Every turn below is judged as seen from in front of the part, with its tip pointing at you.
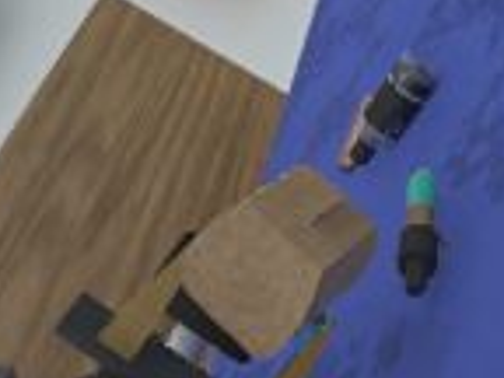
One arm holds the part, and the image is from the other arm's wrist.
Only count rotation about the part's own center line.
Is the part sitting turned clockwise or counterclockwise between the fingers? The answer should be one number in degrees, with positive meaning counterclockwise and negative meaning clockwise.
-14
